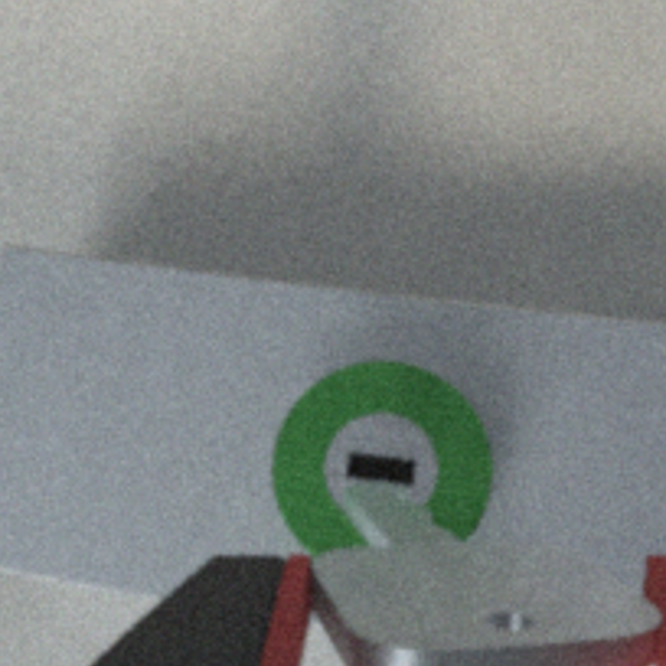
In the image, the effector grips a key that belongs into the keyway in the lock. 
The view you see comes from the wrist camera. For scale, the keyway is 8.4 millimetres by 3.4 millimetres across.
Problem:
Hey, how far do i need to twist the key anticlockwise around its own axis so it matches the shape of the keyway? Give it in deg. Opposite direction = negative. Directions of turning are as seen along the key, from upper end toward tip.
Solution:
-6

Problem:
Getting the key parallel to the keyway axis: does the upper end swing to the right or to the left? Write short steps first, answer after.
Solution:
Tip at (371, 492)
50 mm back along its center line: (518, 651)
If it were straight, that would be at (317, 445)
The difference has a component of 199.0 px to the right
At about 12.77 px/mm, that's 199.0 / 12.77 = 15.6 mm
Its upper end leans asin(15.6 / 50) = 18° that way, so its tip points to the left
Answer: left

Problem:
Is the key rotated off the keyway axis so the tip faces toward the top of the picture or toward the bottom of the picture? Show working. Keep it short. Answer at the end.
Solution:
Tip at (371, 492)
50 mm back along its center line: (518, 651)
If it were straight, that would be at (317, 445)
The difference has a component of 204.9 px toward the bottom of the picture
At about 12.57 px/mm, that's 204.9 / 12.57 = 16.3 mm
Its upper end leans asin(16.3 / 50) = 19° that way, so its tip points toward the top of the picture
Answer: up

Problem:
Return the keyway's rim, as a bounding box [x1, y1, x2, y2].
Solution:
[345, 451, 416, 486]

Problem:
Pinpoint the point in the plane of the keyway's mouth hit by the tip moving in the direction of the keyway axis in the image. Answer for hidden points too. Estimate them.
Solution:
(376, 496)

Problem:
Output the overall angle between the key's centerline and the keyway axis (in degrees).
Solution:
27 deg
